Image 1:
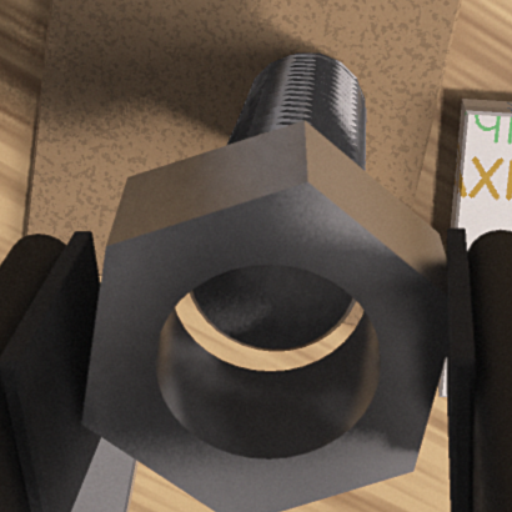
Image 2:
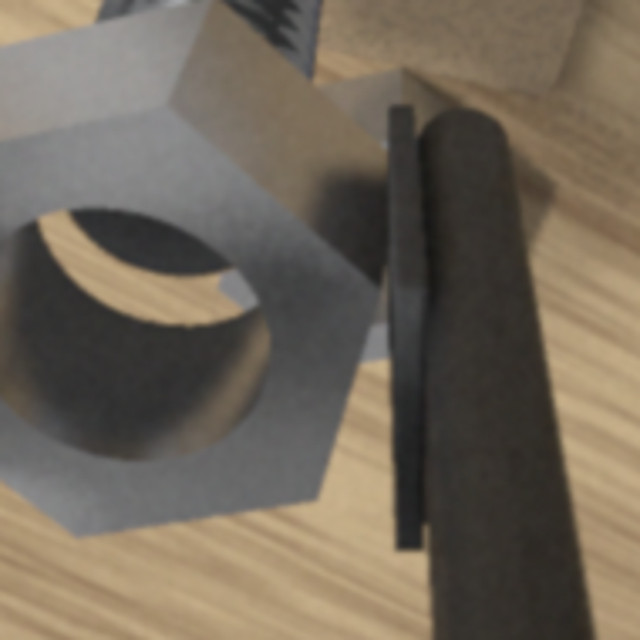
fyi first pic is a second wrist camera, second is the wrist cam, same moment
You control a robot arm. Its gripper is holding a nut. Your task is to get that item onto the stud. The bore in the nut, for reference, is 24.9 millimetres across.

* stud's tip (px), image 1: [273, 273]
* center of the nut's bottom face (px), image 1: [270, 285]
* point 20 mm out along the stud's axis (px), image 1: [259, 337]
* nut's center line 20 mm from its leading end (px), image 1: [269, 364]
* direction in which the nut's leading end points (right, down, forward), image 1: [-0.09, -0.46, 0.89]
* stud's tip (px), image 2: [175, 184]
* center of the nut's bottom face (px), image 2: [168, 211]
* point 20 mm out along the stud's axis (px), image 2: [144, 319]
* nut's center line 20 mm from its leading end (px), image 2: [118, 337]
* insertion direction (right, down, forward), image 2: [0.05, -0.58, 0.82]
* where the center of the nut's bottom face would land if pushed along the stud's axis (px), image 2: [174, 184]
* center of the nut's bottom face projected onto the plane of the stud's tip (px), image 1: [273, 272]

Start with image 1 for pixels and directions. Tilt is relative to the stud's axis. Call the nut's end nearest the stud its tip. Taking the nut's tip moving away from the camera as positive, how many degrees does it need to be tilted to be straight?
3°

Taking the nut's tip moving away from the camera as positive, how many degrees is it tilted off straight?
-3°

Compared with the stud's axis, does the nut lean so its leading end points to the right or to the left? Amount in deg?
left, 5°

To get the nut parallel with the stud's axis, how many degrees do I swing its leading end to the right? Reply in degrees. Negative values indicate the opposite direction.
5
